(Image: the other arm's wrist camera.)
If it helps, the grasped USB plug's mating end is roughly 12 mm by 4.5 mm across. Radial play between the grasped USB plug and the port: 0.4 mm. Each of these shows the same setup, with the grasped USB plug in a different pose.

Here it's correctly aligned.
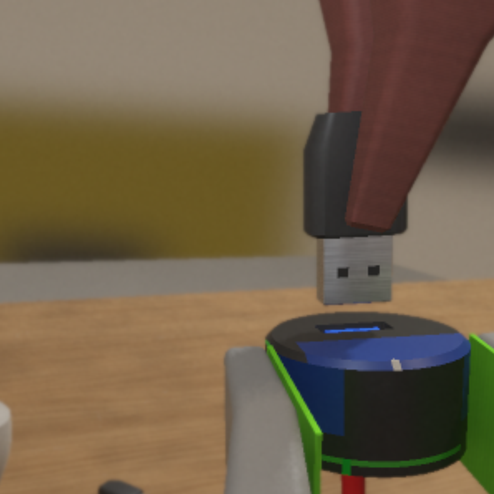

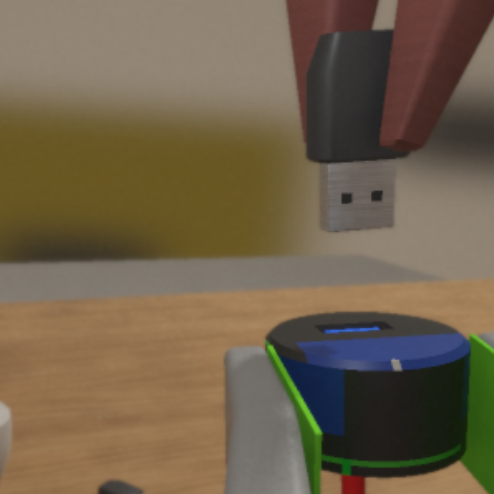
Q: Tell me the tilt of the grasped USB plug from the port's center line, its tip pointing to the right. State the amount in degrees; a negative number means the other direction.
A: -1
